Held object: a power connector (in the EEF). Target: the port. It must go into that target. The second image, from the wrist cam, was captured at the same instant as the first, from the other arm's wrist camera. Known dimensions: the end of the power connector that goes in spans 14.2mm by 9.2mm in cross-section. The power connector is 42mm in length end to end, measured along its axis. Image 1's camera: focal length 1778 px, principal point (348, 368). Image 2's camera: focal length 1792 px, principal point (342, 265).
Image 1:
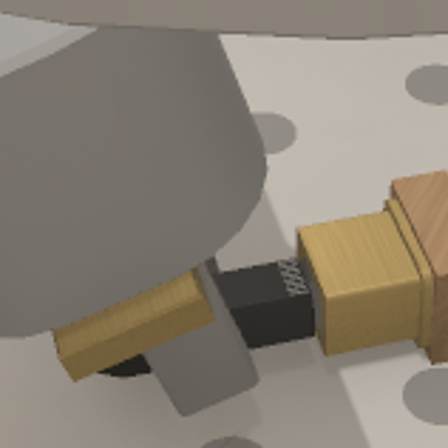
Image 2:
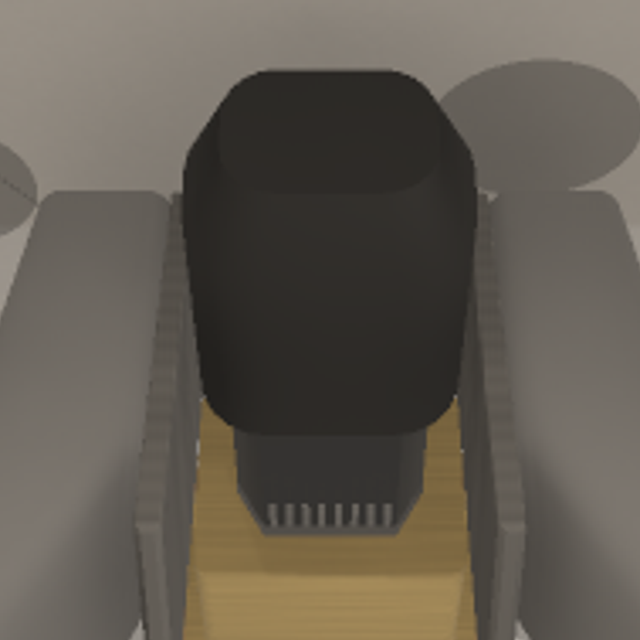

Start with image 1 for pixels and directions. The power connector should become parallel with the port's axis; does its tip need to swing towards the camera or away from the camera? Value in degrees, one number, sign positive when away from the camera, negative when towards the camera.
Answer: 0
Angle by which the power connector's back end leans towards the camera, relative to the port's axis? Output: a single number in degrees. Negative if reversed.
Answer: 0
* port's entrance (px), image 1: (310, 291)
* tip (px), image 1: (304, 293)
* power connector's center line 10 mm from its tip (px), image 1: (253, 303)
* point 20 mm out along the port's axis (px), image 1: (207, 312)
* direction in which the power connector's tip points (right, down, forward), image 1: [0.96, -0.20, 0.21]
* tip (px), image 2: (330, 473)
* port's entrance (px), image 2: (330, 480)
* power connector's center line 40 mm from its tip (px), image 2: (329, 155)
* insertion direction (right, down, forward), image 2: [-0.01, 0.56, 0.83]
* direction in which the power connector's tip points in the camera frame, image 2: [0.00, 0.56, 0.83]
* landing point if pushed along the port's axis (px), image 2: (330, 480)
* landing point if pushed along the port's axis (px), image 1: (310, 291)
